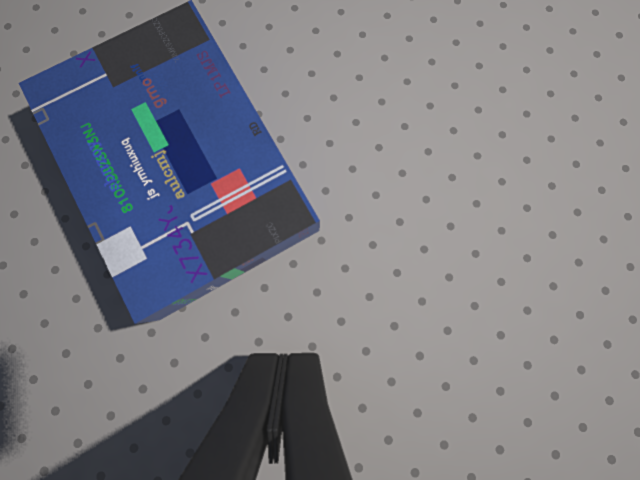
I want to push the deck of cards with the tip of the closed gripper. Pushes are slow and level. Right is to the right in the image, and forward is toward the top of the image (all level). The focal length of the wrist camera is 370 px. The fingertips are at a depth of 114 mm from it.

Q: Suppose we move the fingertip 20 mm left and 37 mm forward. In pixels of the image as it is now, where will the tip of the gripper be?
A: (222, 246)

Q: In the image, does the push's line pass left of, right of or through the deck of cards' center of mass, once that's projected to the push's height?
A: Through it

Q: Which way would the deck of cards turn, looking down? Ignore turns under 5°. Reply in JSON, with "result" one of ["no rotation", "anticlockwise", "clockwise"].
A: {"result": "no rotation"}

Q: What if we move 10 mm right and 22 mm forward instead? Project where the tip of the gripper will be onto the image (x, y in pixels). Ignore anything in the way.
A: (317, 292)
